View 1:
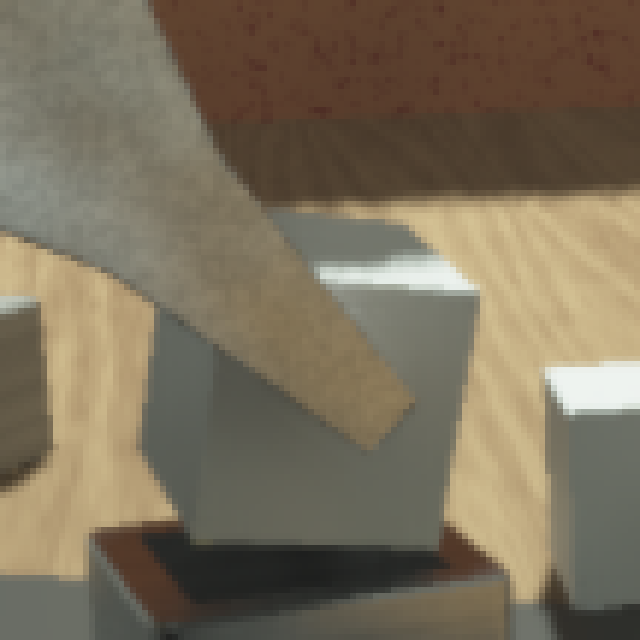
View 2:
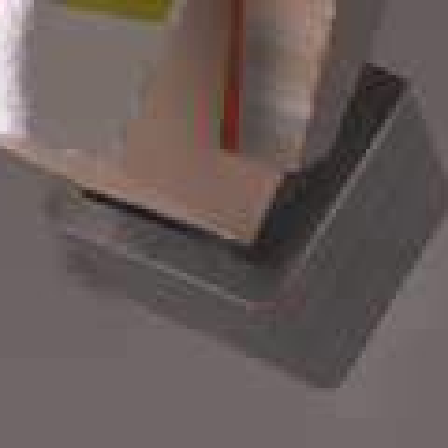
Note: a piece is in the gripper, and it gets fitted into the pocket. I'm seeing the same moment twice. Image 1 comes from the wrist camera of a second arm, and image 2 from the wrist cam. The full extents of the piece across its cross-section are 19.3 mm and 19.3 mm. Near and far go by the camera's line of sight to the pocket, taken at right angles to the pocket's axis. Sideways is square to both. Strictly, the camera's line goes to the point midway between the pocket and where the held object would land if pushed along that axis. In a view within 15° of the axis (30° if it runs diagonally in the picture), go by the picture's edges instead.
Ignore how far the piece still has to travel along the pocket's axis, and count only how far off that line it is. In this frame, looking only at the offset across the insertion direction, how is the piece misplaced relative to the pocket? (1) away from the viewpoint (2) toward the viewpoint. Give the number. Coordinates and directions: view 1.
1
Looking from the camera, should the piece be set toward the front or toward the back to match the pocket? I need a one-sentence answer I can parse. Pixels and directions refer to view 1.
It should be set toward the front.
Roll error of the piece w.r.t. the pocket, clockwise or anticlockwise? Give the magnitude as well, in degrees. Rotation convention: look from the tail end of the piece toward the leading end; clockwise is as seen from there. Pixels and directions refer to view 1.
0.0°
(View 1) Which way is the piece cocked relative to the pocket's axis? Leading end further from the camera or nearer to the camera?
further
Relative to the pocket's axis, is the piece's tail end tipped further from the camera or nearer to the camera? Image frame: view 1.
nearer
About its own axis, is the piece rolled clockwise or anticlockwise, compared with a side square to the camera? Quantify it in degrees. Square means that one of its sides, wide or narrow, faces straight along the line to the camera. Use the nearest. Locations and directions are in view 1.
17.5° anticlockwise
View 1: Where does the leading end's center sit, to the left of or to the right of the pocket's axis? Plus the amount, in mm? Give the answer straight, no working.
0.2 mm left
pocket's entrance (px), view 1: (291, 551)
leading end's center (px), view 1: (285, 500)
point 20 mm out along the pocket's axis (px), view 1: (273, 301)
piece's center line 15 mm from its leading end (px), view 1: (312, 318)
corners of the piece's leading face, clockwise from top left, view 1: (137, 451), (367, 462), (438, 551), (190, 542)
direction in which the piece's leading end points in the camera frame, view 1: [-0.20, 0.92, 0.32]
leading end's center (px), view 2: (210, 126)
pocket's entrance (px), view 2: (217, 143)
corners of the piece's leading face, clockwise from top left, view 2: (172, 21), (340, 63), (250, 246), (92, 190)
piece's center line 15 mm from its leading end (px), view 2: (112, 62)
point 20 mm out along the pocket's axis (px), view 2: (131, 32)
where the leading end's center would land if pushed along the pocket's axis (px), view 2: (225, 146)
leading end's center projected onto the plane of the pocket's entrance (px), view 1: (288, 548)
